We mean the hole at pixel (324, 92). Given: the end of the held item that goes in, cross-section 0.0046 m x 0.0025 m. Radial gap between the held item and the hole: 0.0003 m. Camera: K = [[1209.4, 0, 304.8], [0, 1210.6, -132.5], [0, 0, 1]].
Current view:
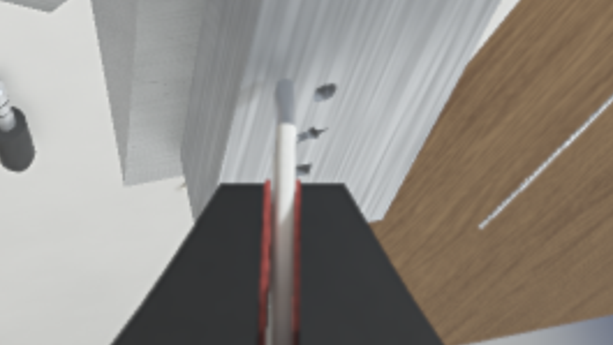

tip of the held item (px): (284, 88)
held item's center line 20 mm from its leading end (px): (281, 235)
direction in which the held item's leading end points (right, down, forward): [0.01, -0.74, 0.67]
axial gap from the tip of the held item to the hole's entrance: 2.1 mm
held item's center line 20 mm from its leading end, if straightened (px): (325, 238)
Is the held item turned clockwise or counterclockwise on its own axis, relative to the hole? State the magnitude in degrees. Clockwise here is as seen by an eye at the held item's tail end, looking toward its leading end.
Hard to tell from this view: somewhere between 19 deg clockwise and 11 deg counterclockwise. A closer look or another angle would help.
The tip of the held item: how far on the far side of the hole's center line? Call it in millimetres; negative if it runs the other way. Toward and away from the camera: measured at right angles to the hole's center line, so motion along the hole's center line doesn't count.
-9.9
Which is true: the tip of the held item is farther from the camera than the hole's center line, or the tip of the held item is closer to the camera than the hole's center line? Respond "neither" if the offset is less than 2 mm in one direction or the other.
closer
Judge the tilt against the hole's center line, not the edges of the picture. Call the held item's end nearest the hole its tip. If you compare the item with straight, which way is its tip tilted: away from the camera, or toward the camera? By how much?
Away from the camera, 9 degrees
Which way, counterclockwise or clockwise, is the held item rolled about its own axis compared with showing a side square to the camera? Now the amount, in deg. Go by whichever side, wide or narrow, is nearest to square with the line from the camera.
Hard to tell from this view: somewhere between 21 deg clockwise and 10 deg counterclockwise. A closer look or another angle would help.
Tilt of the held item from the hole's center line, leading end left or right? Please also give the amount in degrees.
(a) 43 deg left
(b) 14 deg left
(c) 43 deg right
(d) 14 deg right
d
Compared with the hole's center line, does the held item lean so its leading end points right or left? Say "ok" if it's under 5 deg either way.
right
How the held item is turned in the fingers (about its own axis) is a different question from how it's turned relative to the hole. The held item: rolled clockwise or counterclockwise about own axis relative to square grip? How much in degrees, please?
Unclear from this view: somewhere between 20 deg clockwise and 10 deg counterclockwise. A closer look or another angle would help.
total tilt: 17 deg
